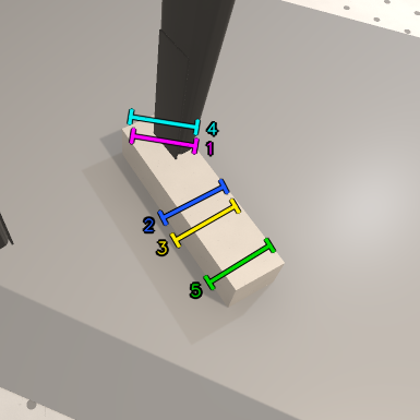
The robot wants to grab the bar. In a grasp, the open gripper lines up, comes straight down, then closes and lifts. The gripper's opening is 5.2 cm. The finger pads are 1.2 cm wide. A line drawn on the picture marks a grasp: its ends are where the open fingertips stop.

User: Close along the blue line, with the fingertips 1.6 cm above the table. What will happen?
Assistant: It's held firmly, and lifts cleanly.
